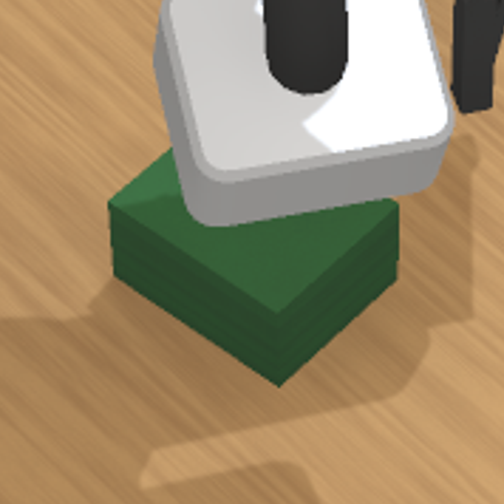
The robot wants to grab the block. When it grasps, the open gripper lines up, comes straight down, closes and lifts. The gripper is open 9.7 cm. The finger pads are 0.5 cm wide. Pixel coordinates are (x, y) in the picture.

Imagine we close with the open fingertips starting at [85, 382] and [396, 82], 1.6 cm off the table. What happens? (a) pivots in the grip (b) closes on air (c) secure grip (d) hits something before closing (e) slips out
c
